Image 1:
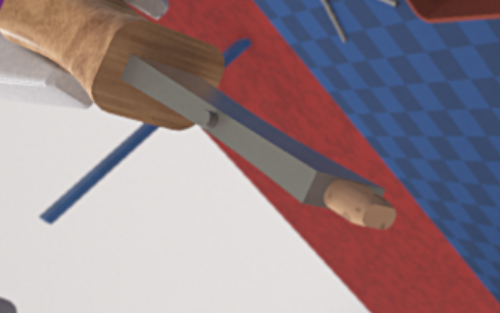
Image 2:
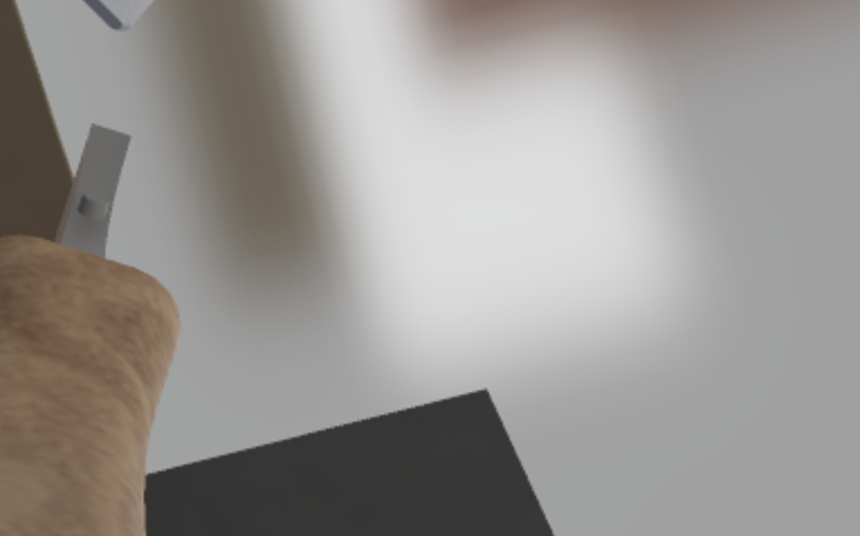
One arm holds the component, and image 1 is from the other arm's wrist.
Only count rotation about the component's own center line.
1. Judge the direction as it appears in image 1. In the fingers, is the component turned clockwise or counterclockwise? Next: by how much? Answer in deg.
Counterclockwise, 15°
